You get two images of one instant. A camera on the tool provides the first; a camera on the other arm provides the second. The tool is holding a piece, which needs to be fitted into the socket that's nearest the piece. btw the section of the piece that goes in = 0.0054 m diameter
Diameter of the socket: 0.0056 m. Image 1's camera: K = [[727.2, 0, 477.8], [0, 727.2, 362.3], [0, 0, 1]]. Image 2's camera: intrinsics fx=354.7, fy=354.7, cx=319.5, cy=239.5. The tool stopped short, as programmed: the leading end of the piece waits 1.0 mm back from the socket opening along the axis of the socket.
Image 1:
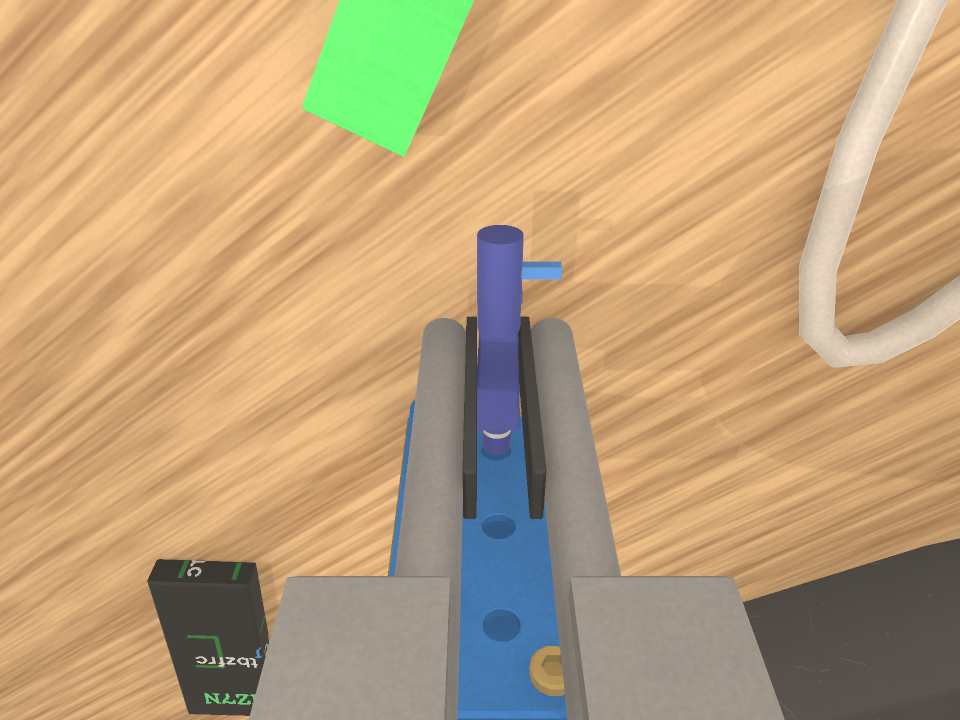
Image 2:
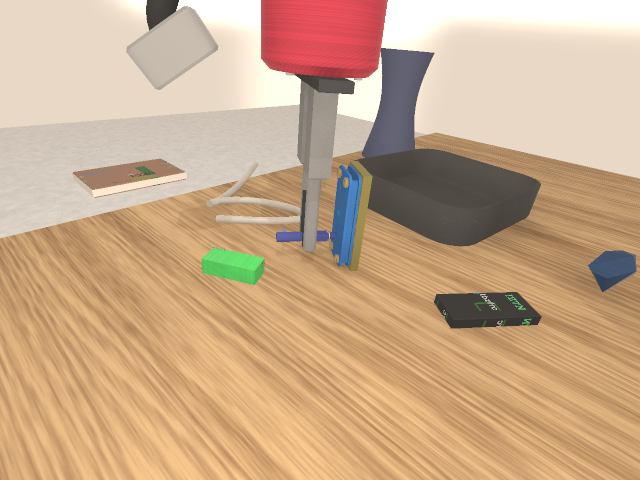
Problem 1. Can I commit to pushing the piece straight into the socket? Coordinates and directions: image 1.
Yes. It's lined up and straight, so push it straight in.
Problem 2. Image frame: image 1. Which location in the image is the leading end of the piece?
x=496, y=446
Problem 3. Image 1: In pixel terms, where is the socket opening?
x=496, y=449
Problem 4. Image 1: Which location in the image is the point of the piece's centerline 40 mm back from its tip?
x=499, y=260
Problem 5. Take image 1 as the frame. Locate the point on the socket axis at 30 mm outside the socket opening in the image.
x=498, y=317
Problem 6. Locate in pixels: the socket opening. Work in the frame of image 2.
x=335, y=235
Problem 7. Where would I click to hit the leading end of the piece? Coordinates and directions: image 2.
x=334, y=235
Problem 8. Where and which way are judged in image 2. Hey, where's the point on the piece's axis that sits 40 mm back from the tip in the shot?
x=282, y=236
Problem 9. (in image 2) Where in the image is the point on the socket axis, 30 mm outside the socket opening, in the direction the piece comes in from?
x=297, y=236
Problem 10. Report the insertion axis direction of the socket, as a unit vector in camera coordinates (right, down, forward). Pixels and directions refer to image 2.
[0.98, -0.03, 0.21]
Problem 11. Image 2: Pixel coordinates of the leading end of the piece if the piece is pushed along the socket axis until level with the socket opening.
x=335, y=235
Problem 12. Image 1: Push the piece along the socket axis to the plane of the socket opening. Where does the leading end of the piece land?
x=496, y=449
